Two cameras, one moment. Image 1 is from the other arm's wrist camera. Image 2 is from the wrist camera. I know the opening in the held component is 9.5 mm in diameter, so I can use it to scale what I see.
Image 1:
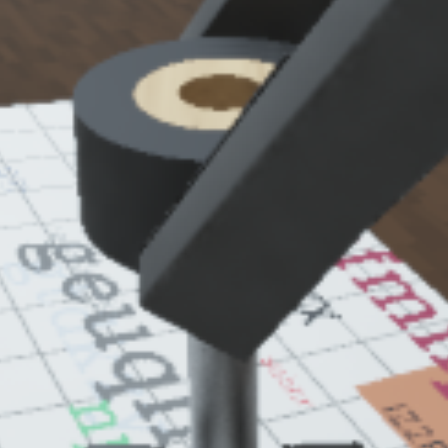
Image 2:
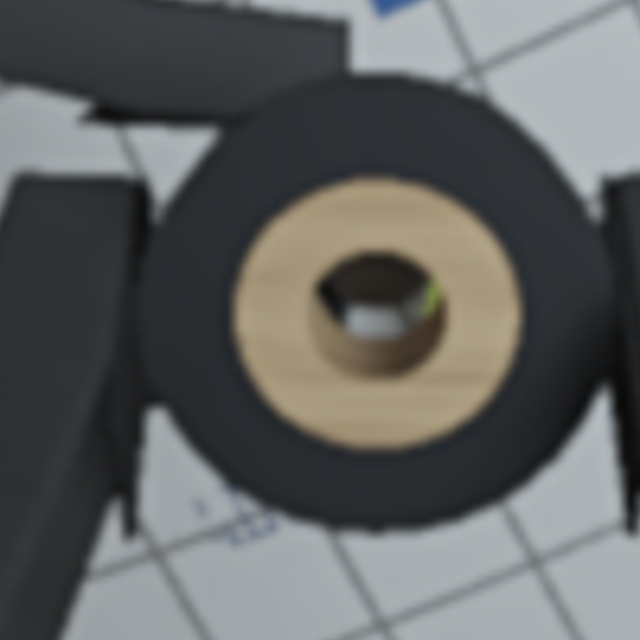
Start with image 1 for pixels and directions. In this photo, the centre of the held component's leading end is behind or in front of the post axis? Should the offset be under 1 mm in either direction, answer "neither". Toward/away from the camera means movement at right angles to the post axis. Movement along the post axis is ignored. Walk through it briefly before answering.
Leading end at [222, 214], post at [222, 269]
Gap along the axis ≈ 7.5 mm
Pushed straight on, it lands at [223, 270]
Its miss has a component of 0.6 px toward the viewer
Scale that way ≈ 4.61 px/mm
Offset = 0.6 / 4.61 = 0.1 mm
=> neither
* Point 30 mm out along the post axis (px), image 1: [219, 26]
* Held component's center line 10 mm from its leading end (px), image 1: [222, 134]
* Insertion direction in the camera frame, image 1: [0.00, 0.95, 0.31]
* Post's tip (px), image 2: [377, 258]
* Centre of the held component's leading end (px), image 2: [376, 276]
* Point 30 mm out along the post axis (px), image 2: [381, 334]
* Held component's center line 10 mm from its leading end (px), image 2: [377, 301]
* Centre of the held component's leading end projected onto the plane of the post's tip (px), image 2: [376, 260]

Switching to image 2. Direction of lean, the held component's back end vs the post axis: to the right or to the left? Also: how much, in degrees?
0°
